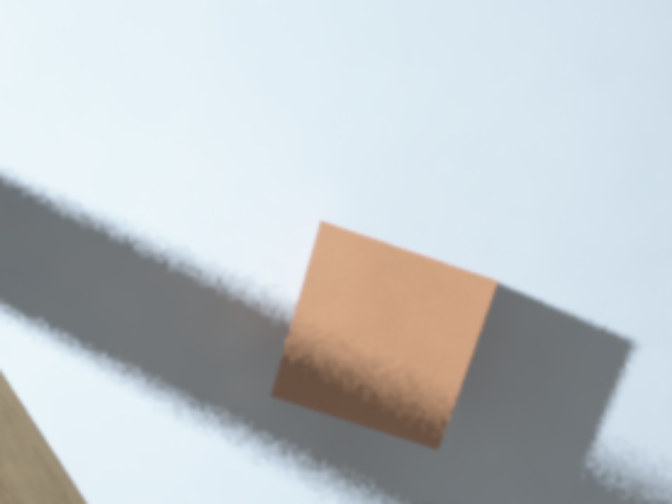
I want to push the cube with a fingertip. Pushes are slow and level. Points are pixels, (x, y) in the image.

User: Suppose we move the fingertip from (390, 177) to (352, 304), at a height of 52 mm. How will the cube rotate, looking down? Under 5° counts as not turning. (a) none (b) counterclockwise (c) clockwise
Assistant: b
